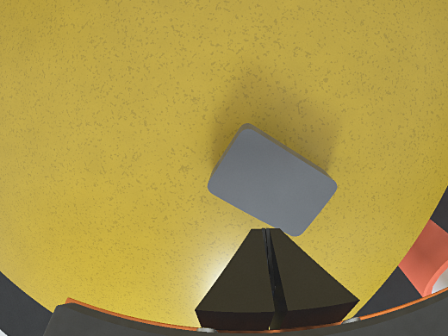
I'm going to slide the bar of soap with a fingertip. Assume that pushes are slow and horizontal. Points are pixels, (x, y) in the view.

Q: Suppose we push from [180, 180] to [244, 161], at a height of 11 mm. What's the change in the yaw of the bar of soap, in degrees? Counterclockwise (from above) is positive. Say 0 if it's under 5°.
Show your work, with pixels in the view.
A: In the view, it goes mostly right.
The center of mass is at [272, 181].
The push's line passes above the center of mass.
Pushing right, above the center of mass, turns it clockwise.
Answer: -16
